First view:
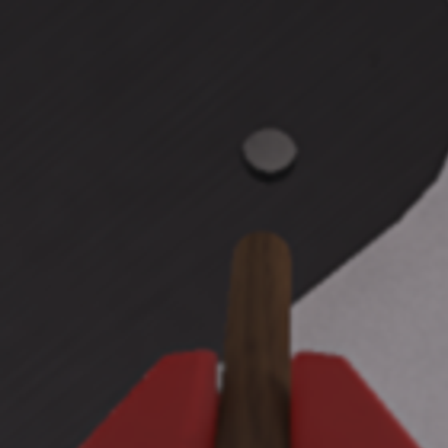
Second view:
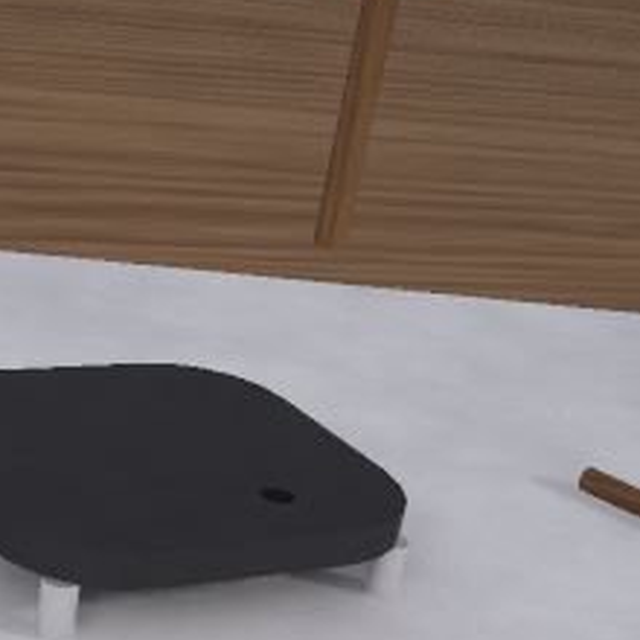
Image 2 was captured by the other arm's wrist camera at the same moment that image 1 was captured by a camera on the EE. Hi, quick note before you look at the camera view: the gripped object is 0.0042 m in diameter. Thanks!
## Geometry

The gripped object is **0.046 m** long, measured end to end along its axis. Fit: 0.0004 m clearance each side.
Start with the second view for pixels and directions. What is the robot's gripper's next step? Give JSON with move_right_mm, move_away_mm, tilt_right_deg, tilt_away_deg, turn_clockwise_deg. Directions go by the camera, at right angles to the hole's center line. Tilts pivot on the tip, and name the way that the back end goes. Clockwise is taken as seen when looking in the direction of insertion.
{"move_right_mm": 0.0, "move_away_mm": 0.0, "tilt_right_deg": 0, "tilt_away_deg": 0, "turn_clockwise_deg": 0}
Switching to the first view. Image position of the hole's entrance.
(269, 156)
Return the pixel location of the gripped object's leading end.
(261, 257)
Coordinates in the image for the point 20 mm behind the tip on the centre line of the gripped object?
(257, 340)
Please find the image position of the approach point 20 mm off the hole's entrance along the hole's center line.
(265, 209)
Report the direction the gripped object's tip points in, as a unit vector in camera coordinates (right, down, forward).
[-0.01, -0.27, 0.96]
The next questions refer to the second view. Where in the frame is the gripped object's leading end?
(328, 244)
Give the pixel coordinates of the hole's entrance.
(277, 495)
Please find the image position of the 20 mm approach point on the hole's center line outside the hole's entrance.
(305, 357)
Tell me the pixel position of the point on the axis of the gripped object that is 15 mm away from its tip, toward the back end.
(354, 125)
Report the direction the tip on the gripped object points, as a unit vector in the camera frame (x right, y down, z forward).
[-0.16, 0.84, 0.51]
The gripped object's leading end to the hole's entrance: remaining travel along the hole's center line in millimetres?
35.1 mm
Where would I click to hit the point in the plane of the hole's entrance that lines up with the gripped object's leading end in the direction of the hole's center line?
(277, 495)
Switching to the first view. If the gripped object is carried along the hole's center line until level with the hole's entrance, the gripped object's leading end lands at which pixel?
(269, 156)
